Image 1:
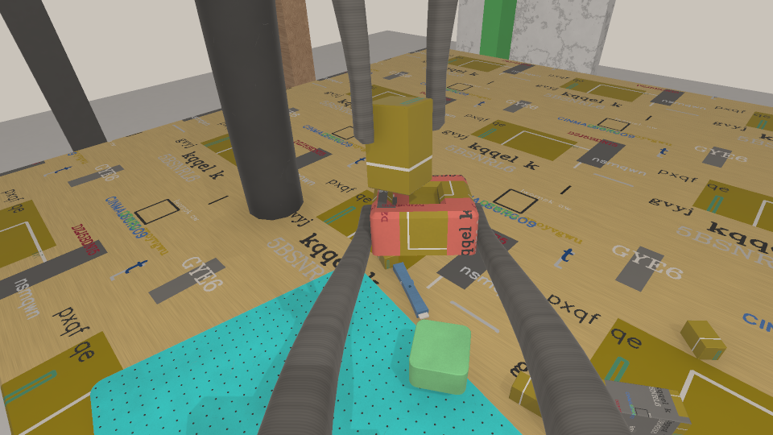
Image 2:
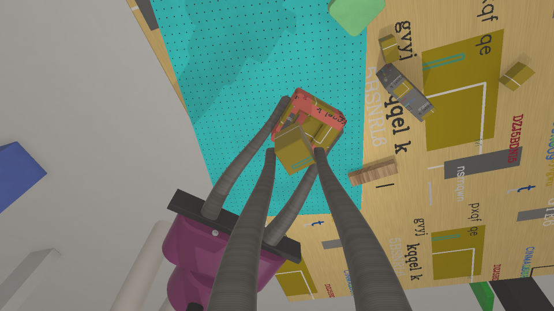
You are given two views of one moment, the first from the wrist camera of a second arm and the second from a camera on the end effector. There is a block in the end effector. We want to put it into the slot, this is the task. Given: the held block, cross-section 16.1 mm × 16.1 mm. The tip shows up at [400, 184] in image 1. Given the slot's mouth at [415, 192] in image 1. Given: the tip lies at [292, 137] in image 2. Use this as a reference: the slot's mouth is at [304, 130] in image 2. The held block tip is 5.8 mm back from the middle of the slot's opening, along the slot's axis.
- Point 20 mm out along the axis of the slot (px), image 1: [415, 138]
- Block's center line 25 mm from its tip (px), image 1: [398, 110]
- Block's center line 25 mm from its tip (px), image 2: [295, 155]
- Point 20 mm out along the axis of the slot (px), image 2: [307, 143]
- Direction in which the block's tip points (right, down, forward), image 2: [0.00, -0.43, 0.90]
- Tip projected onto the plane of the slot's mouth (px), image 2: [292, 134]
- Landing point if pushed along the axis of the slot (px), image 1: [400, 199]
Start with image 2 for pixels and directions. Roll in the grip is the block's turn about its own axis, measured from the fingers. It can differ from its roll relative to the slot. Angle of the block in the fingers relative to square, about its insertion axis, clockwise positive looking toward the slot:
-29°
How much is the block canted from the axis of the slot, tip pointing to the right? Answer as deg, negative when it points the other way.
-1
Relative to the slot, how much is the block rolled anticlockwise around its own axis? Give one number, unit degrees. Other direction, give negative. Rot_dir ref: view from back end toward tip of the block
-30
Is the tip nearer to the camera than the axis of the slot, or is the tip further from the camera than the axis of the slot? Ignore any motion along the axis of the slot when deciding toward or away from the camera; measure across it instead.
Further
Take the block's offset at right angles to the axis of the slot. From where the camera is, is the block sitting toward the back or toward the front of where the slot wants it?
back
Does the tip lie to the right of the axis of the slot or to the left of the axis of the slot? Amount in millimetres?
Left, 8.0 mm
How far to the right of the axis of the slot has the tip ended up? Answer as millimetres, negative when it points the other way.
-8.0
